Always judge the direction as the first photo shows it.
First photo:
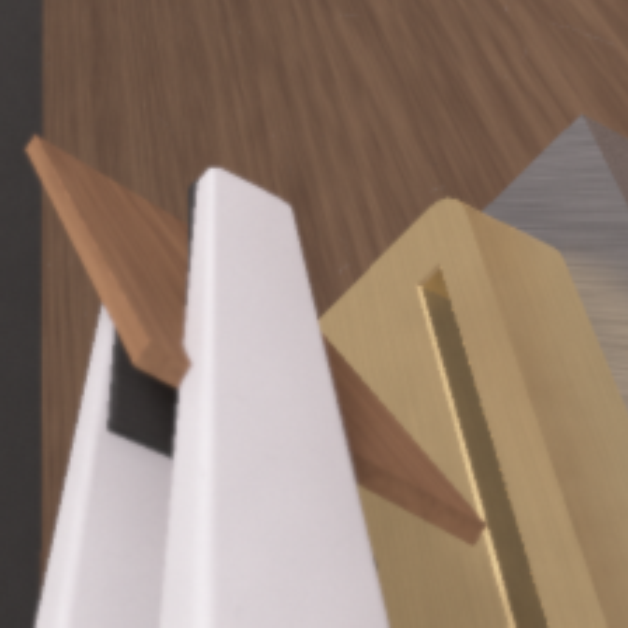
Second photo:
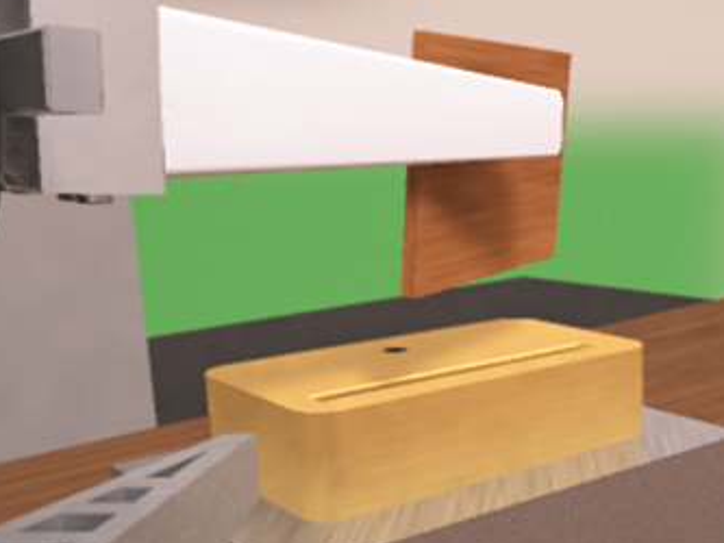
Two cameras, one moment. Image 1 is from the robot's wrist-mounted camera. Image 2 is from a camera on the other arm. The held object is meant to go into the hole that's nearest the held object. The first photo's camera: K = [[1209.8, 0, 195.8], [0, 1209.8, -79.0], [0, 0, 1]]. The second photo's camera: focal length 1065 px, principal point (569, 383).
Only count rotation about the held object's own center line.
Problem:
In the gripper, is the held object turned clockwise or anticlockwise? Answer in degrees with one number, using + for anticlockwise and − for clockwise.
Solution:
27
